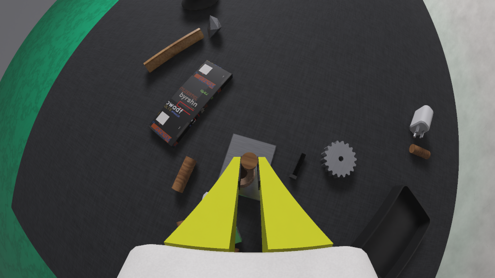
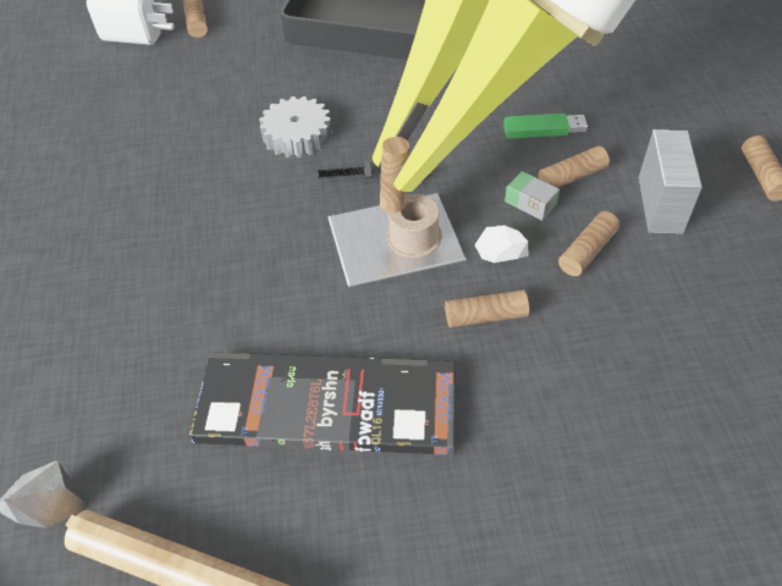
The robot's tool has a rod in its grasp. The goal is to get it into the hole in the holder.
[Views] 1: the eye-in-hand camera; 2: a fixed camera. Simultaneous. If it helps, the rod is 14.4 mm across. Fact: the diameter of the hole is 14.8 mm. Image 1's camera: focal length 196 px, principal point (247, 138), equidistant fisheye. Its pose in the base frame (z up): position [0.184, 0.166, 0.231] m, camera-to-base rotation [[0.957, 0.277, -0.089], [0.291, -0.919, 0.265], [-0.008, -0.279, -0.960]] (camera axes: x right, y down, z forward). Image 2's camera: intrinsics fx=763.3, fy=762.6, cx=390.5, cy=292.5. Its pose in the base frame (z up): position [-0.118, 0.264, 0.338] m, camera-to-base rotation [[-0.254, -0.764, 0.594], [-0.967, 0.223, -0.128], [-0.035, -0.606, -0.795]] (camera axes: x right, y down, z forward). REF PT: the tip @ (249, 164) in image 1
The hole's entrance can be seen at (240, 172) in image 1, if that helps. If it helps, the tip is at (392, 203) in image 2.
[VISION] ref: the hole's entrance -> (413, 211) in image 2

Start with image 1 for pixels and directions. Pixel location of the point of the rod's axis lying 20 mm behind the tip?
(249, 162)

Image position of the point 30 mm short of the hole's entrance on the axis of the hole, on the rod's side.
(239, 168)

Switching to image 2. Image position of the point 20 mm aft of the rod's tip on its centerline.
(394, 177)

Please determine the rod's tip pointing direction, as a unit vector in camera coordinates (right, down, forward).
[-0.04, 0.64, 0.77]

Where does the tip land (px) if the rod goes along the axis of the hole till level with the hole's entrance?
(392, 206)

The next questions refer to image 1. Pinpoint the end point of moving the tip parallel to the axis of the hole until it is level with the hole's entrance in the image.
(249, 164)

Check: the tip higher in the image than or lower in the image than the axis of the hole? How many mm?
8 mm higher

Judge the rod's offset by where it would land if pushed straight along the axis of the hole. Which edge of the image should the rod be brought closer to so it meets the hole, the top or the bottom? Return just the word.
bottom

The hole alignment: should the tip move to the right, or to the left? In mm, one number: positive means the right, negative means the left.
-10

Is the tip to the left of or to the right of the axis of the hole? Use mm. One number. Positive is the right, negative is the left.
10

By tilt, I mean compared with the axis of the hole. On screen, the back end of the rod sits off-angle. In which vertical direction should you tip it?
Up

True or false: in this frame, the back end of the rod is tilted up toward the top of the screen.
False
